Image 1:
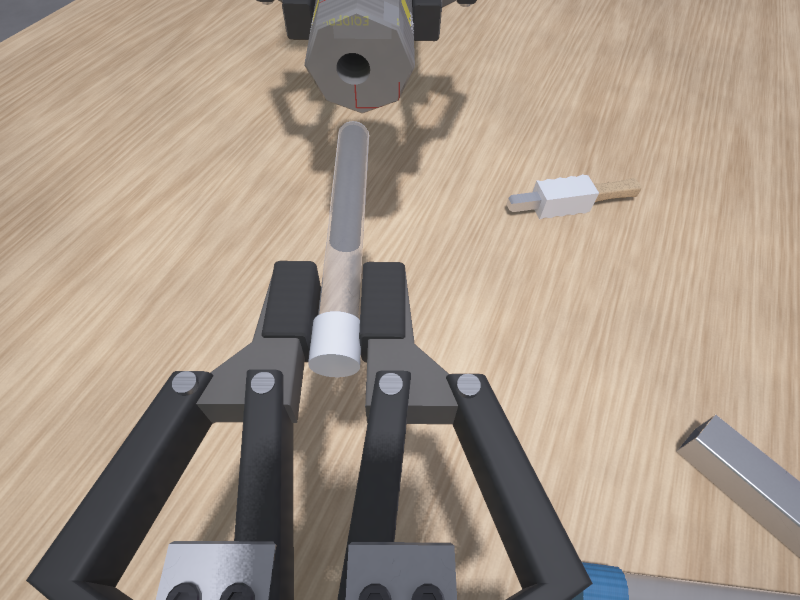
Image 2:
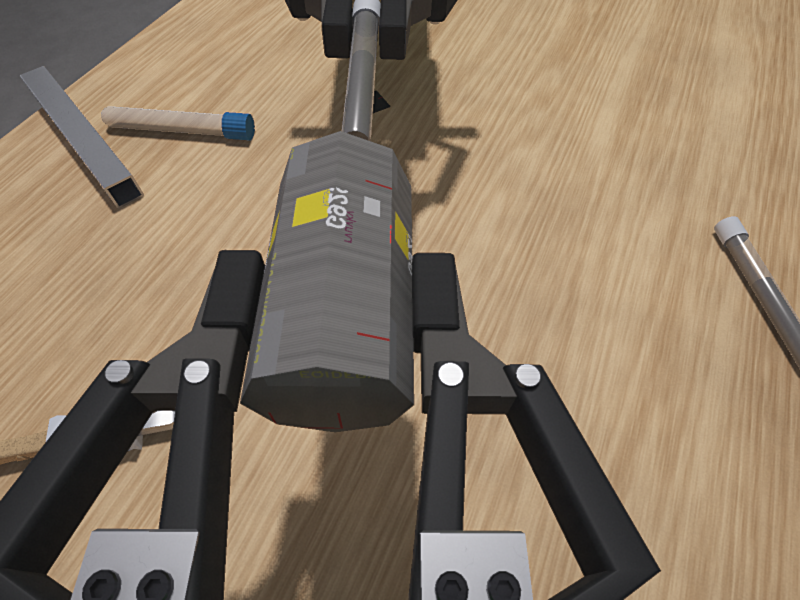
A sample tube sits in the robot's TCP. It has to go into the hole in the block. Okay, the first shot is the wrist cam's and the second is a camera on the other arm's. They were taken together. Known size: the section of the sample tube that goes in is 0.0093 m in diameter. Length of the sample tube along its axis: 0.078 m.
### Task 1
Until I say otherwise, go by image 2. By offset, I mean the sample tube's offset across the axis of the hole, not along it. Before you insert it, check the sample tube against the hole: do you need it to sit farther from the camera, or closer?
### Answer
Closer
